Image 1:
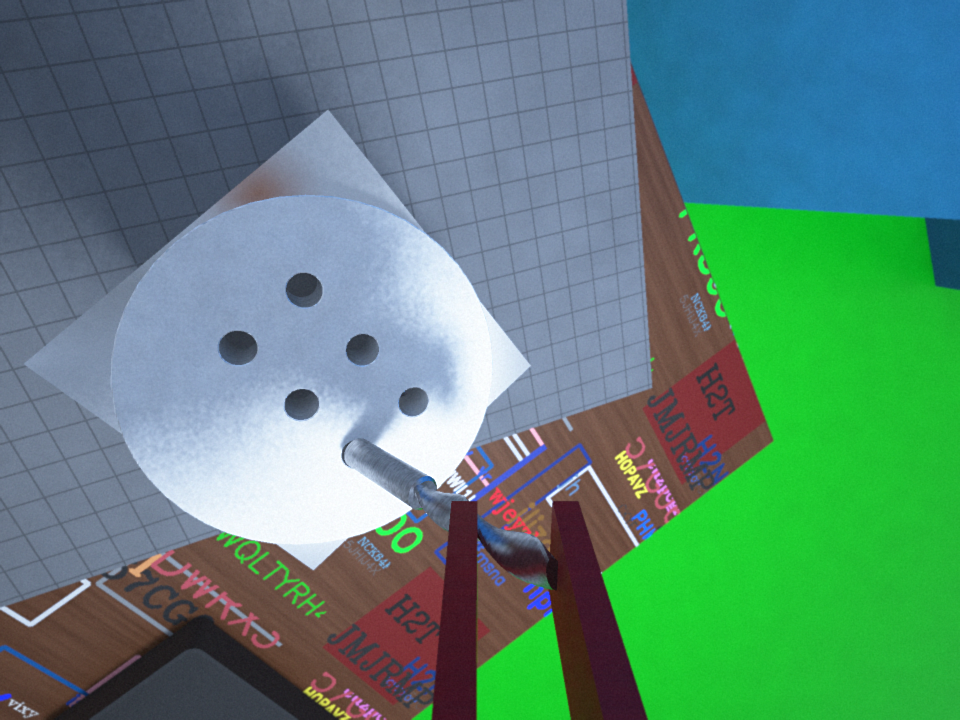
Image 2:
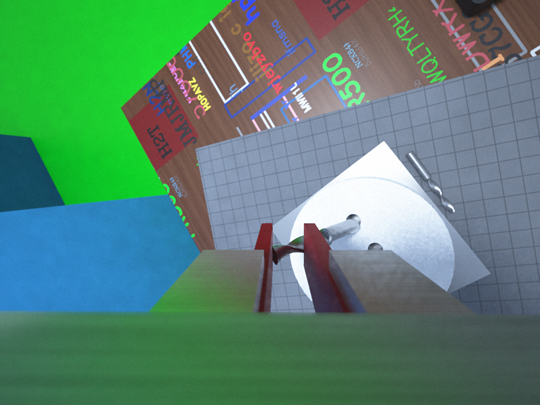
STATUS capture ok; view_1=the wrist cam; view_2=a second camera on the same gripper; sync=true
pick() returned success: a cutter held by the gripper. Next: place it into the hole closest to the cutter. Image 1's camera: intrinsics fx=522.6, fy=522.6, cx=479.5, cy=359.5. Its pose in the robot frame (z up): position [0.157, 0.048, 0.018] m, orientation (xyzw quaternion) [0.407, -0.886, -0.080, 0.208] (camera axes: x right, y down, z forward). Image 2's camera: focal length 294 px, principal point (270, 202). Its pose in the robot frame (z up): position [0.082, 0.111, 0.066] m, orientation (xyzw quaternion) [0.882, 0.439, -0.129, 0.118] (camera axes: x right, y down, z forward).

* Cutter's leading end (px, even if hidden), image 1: (356, 451)
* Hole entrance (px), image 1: (357, 454)
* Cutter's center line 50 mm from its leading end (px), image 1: (485, 531)
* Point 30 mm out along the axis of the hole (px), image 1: (377, 513)
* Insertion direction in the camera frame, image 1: [-0.36, -0.26, 0.90]
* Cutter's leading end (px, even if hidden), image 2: (353, 224)
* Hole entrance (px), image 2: (353, 221)
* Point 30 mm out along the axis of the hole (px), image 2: (345, 233)
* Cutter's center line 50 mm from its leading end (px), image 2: (299, 245)
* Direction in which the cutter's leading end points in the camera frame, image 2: [0.69, -0.14, 0.71]
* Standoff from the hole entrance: 2.2 mm
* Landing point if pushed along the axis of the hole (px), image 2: (354, 224)
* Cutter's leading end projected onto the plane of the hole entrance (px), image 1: (355, 448)
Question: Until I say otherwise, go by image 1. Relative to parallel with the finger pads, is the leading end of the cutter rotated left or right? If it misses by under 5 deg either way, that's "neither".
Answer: Left
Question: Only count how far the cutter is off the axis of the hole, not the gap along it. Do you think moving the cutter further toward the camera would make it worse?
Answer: Yes
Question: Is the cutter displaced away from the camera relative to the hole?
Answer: No
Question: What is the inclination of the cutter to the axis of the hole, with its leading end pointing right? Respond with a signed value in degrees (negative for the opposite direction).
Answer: -21.0
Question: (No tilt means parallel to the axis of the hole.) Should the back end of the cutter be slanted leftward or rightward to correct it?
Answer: It should be slanted leftward.
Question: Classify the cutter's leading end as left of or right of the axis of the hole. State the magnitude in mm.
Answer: 0.0 mm
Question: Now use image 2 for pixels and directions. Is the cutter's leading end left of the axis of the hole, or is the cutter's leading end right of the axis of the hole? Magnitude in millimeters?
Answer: Right, 0.5 mm
